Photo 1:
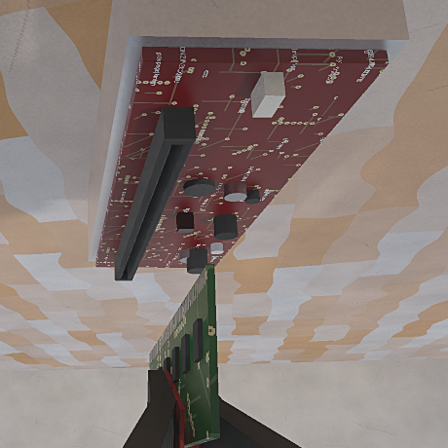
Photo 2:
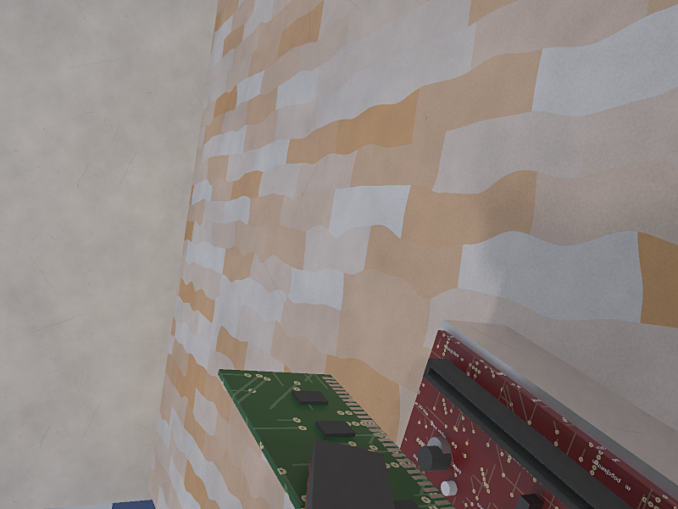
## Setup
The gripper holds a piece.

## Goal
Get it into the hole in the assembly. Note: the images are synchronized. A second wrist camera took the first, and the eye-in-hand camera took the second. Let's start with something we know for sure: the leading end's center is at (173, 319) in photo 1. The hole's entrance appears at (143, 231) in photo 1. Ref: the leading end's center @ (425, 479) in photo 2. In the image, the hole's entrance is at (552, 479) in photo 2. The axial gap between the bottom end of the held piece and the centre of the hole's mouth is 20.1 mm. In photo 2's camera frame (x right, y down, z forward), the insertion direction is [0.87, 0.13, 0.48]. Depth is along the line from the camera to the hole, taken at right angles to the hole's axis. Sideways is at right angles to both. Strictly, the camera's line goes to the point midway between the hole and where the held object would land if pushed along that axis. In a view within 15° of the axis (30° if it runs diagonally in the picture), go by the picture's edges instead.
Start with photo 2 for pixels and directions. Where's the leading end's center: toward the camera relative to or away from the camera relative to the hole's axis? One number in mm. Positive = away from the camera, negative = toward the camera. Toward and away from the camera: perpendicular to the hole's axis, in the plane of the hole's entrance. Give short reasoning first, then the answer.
Photo 2: leading end at (425, 479), hole at (552, 479)
Photo 1: leading end at (173, 319), hole at (143, 231)
Let g be the gap along the axis, d the offset away from photo 2's camera, and s the offset downward in photo 2
s ≈ -2.3 mm
In photo 2 it looks 25.9 mm out along the axis: 0.66 g + 0.75 d + 0.01 s = 25.9
In photo 1 it looks 24.2 mm out along the axis: 0.94 g + 0.29 d - 0.18 s = 24.2
Solving: g = 20.1 mm, d = 16.9 mm
Answer: 16.9
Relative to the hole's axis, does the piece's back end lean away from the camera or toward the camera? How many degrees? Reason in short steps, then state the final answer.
Leading end at (425, 479)
30 mm back along its center line: (304, 488)
If it were straight, that would be at (300, 490)
The difference has a component of 4.0 px toward the camera
At about 2.3 px/mm, that's 4.0 / 2.3 = 1.7 mm
Its back end leans asin(1.7 / 30) = 3° that way, so its leading end points away from the camera
Answer: Toward, 3°
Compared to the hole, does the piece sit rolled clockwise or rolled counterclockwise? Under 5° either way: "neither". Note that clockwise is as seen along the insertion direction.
neither
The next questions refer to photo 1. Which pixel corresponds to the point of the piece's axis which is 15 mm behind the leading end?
(174, 375)
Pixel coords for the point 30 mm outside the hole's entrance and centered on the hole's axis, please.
(147, 347)
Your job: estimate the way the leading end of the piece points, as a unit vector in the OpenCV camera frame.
[0.04, -0.95, 0.32]
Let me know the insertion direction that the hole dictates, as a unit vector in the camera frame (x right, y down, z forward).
[0.00, -0.96, 0.28]
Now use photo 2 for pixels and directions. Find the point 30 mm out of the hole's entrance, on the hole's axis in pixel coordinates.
(440, 491)
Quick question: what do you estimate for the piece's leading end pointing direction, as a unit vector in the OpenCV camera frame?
[0.84, 0.16, 0.52]
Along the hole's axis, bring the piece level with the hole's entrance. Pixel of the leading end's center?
(493, 473)
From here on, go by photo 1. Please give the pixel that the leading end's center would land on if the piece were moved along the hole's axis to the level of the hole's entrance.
(170, 248)
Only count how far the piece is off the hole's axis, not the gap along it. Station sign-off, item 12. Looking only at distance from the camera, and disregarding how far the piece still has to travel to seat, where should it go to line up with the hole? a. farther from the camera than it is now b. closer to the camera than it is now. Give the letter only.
b
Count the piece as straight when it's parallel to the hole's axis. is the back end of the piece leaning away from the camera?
no
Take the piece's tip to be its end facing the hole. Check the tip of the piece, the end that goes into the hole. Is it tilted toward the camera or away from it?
Away from it
